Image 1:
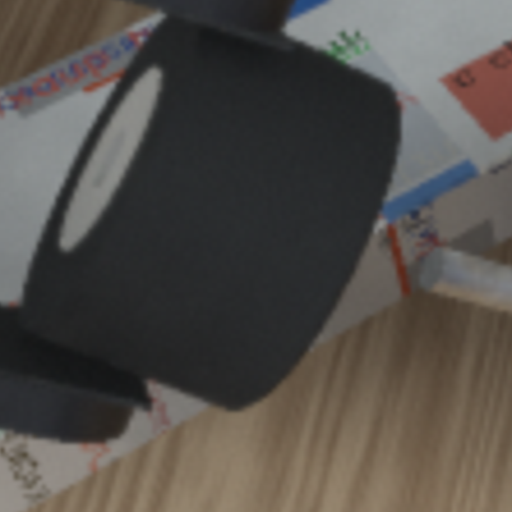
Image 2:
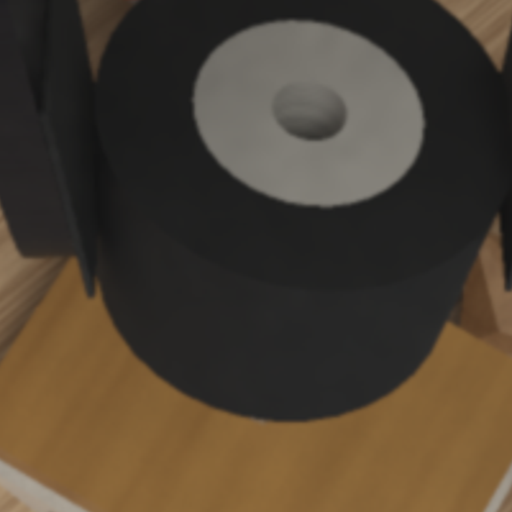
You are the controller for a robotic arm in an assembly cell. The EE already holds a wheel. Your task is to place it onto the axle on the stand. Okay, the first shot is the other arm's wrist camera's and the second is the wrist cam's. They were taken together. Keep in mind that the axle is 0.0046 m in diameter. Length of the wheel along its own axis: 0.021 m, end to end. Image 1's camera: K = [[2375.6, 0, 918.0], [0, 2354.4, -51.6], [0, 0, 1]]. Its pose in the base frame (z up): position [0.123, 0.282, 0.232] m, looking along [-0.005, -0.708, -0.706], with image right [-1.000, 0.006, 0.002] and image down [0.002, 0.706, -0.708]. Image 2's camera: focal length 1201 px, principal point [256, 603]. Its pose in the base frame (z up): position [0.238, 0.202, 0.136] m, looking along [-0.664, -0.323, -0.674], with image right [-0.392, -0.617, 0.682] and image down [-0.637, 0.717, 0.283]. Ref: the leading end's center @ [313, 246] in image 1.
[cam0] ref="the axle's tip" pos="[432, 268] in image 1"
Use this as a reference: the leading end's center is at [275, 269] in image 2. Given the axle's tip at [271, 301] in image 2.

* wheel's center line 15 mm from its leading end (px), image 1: [170, 184]
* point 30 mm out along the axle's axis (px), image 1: [154, 192]
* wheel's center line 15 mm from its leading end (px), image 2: [298, 162]
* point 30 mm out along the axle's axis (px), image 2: [284, 151]
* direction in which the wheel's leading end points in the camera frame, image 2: [-0.12, 0.35, 0.93]
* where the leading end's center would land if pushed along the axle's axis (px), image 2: [269, 328]
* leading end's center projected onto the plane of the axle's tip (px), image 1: [442, 281]

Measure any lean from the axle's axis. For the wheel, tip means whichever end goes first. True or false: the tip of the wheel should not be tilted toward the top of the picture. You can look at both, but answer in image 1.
False

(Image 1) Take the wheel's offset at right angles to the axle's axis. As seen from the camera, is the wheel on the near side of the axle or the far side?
near

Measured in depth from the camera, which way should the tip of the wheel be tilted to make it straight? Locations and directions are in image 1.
Away from the camera

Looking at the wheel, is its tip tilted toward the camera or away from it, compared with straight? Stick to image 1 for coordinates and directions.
toward
